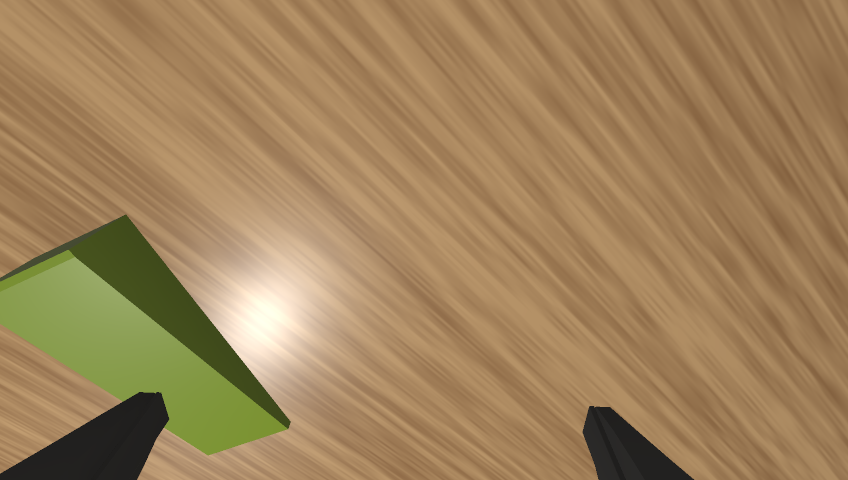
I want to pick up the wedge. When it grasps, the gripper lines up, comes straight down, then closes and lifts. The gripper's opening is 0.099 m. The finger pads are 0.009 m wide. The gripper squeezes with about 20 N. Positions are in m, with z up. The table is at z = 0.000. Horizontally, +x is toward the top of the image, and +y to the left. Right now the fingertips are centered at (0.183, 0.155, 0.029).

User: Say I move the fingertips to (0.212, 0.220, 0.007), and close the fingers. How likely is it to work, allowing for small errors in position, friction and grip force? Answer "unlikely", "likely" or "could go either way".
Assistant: likely
